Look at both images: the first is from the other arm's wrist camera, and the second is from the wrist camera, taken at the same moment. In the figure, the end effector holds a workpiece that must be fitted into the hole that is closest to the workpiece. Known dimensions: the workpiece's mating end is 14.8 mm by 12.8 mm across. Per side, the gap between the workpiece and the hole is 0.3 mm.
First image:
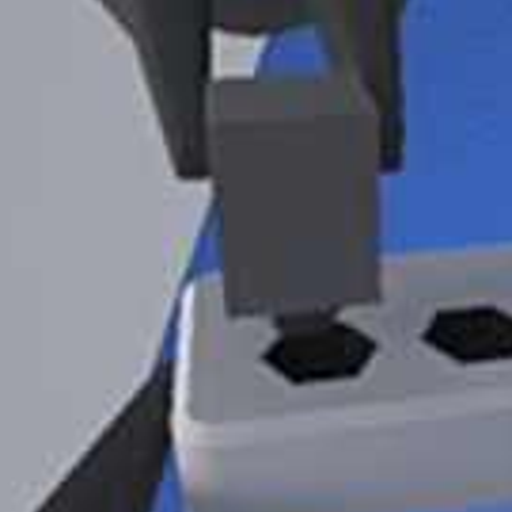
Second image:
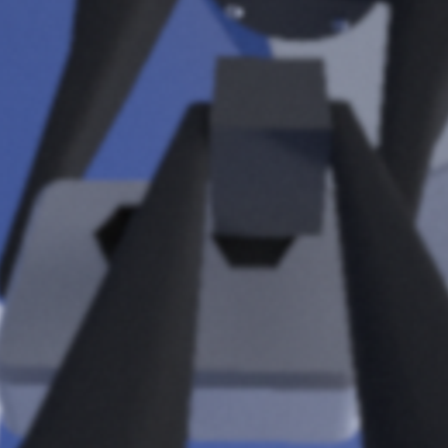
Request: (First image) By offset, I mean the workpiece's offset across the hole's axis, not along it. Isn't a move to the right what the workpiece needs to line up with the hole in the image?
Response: Yes

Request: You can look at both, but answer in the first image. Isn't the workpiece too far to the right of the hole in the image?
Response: No
